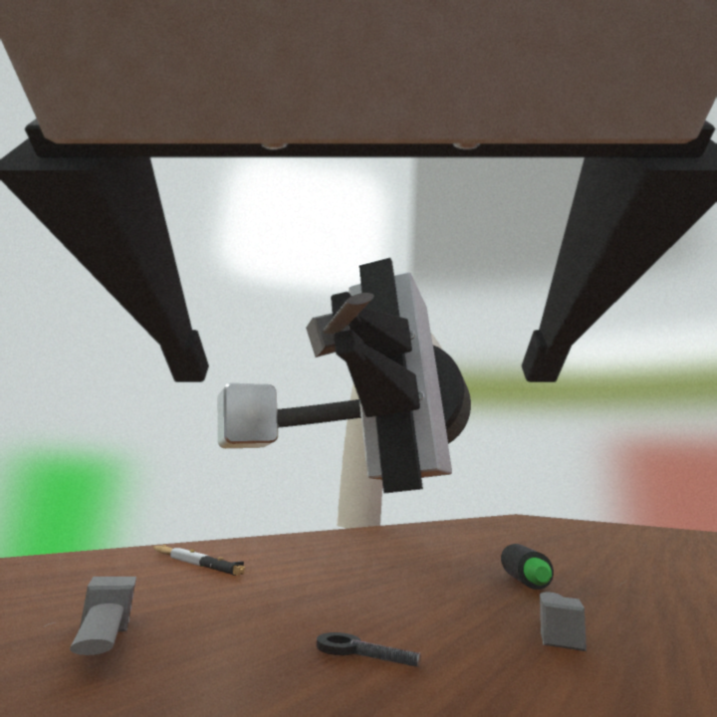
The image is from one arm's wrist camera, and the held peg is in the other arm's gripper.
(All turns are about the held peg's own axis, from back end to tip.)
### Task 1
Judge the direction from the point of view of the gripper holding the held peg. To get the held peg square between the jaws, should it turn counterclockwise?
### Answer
Yes

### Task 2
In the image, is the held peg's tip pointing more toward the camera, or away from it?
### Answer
Toward

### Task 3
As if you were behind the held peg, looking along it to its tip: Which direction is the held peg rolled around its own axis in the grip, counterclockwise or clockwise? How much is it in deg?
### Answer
15° clockwise

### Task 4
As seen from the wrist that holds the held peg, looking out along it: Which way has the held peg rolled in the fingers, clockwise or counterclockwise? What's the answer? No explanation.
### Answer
Clockwise
